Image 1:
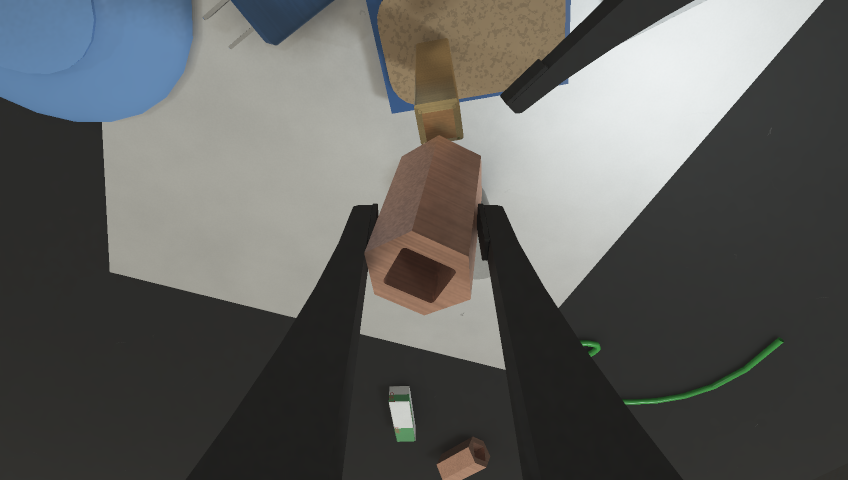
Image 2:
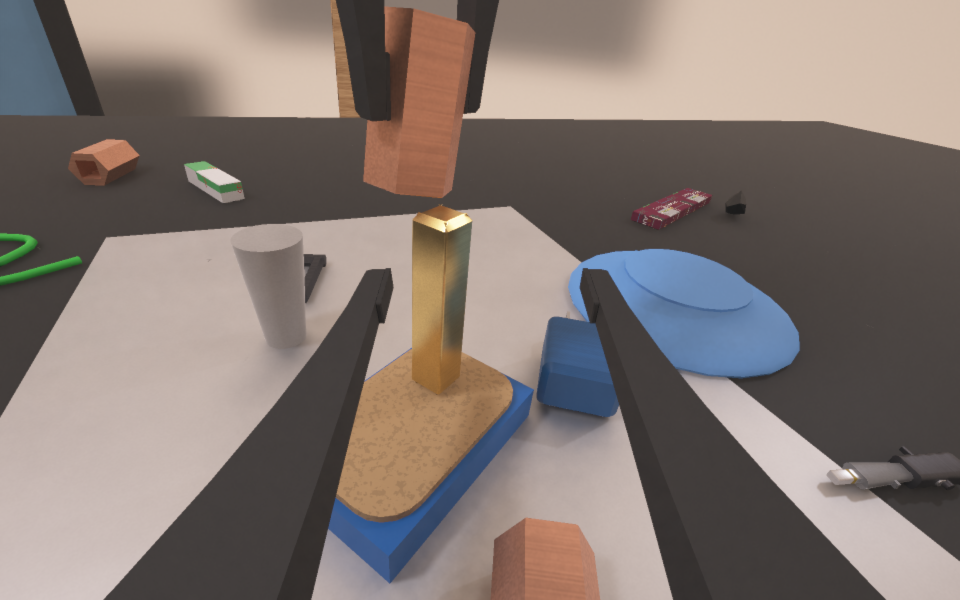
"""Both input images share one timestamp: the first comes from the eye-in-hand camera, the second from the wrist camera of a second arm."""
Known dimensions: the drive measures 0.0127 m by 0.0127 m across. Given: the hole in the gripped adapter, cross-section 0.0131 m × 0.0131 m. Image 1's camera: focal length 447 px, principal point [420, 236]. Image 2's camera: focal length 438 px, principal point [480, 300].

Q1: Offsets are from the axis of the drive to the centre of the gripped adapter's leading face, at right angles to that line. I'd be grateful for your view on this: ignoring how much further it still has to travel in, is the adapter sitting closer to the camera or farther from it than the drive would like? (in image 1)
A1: farther
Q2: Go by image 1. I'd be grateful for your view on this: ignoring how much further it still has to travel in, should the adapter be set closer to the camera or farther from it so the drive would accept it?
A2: closer
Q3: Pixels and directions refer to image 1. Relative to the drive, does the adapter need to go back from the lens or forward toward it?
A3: Forward toward the lens, 14 mm.
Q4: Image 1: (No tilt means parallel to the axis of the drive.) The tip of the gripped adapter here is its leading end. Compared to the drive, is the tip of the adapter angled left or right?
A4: Right.
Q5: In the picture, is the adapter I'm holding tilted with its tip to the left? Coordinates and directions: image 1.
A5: No
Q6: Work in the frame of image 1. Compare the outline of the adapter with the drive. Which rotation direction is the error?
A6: Clockwise
